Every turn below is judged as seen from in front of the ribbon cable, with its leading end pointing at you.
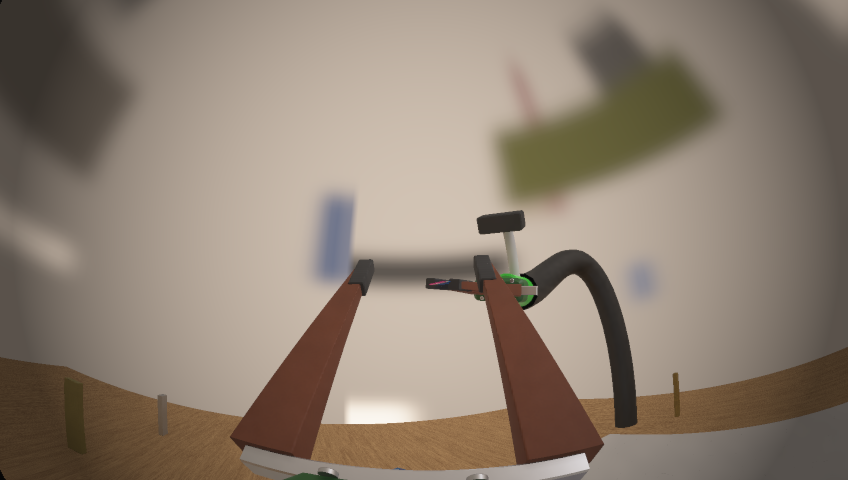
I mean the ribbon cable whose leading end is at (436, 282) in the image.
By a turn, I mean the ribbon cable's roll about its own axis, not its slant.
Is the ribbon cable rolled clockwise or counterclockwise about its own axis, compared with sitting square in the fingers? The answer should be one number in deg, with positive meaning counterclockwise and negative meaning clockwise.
14

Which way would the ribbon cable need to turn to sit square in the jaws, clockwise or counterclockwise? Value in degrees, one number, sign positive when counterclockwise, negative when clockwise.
-14

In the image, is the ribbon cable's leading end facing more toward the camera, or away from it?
Toward
